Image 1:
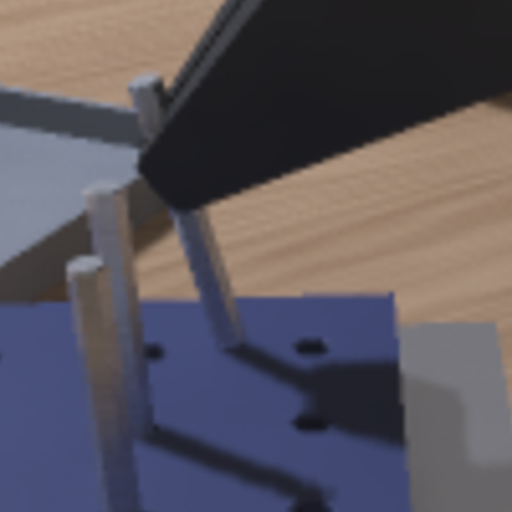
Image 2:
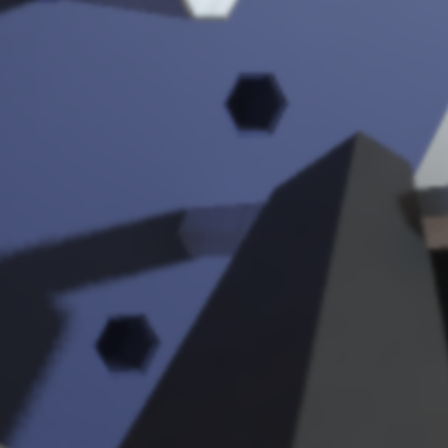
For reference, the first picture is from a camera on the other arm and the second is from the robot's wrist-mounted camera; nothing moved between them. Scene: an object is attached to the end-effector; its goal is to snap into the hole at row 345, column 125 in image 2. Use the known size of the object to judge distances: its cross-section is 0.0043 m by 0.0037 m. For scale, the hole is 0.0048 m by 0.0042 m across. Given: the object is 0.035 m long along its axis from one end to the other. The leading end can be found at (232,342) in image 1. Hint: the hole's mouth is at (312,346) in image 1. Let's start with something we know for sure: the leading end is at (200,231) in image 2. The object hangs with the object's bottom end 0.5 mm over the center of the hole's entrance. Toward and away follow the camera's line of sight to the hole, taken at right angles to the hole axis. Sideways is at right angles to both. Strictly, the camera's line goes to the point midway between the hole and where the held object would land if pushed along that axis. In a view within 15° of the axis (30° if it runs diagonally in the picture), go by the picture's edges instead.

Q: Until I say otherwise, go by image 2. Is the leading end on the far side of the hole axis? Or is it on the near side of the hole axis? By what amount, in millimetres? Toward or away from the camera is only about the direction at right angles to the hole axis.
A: Far side, 1 mm
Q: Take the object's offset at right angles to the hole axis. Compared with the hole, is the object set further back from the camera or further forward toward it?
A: Further back
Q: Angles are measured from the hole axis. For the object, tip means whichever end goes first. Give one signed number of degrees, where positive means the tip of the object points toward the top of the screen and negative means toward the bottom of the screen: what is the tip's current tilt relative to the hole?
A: -12
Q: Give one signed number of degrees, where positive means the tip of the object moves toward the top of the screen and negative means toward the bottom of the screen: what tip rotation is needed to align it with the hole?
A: 12
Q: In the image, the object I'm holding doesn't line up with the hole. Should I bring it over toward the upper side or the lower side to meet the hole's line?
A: lower
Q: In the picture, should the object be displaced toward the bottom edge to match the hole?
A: Yes
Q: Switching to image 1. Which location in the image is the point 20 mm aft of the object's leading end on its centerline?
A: (184,199)
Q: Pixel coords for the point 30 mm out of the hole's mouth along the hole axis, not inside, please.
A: (297,119)
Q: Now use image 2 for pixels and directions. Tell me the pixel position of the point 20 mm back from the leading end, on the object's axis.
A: (348,223)
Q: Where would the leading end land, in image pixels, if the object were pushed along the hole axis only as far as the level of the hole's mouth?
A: (197,230)
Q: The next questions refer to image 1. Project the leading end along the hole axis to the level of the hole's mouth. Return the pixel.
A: (232,346)
